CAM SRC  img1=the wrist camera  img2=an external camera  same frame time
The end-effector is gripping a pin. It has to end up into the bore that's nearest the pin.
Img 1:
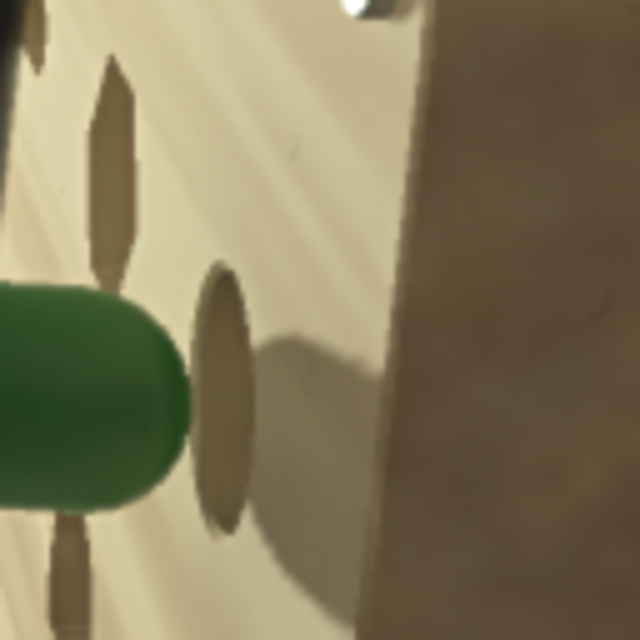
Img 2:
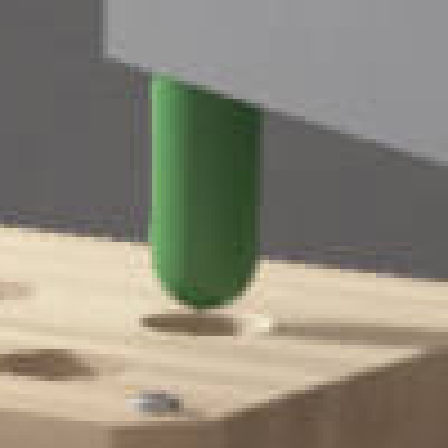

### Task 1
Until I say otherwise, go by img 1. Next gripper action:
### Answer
It's lined up and straight, so slide it straight in.
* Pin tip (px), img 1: [188, 405]
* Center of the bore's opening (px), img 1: [220, 399]
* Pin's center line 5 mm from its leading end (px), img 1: [78, 398]
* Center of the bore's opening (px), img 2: [206, 322]
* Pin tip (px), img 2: [204, 308]
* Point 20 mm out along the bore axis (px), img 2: [211, 102]
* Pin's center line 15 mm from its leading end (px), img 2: [207, 143]
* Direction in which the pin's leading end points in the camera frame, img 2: [0.00, 0.98, 0.22]
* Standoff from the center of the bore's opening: 1.4 mm
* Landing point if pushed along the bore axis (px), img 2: [204, 323]
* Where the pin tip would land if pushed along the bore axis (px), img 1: [219, 407]
